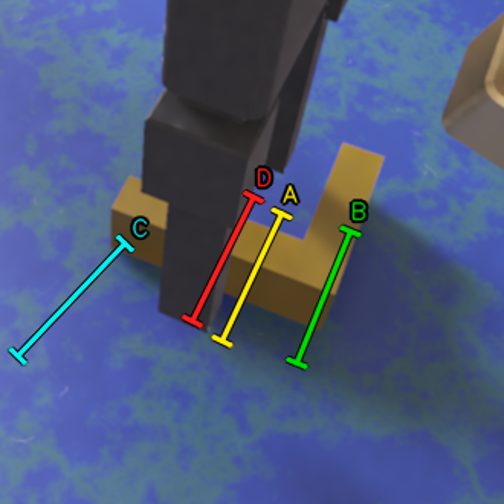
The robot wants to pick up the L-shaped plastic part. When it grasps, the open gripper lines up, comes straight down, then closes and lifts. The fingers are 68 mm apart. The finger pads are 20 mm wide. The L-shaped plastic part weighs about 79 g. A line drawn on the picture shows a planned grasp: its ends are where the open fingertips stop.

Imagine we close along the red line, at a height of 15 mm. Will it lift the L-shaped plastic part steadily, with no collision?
Yes
